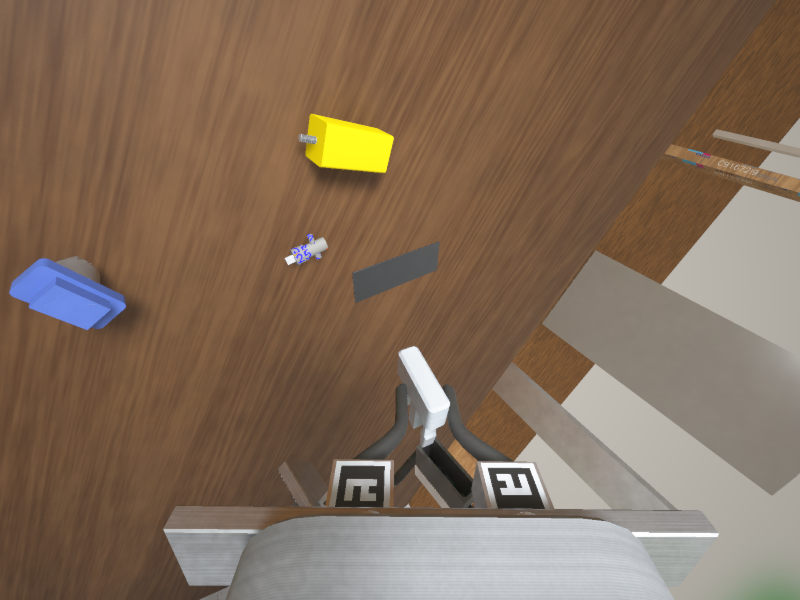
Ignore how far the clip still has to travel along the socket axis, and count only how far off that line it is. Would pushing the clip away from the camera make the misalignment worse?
Yes

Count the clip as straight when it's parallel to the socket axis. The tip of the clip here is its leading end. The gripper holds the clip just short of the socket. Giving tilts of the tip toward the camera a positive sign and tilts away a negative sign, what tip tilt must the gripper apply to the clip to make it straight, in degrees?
-2.9°

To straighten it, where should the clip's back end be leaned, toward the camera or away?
It should be leaned toward the camera.

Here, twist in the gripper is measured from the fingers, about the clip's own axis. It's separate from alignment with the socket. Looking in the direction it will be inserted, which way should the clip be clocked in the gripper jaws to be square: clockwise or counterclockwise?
Clockwise

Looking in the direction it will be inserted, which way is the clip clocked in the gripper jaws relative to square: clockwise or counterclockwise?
Counterclockwise

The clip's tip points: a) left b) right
a

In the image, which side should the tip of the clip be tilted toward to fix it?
Right

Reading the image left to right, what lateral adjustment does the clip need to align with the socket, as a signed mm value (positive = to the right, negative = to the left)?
+15.3 mm

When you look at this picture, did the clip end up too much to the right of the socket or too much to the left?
left

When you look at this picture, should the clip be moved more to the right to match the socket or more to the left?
right

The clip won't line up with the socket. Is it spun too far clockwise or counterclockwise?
It's spun 15.5° too far clockwise.

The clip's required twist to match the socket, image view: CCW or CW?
CCW
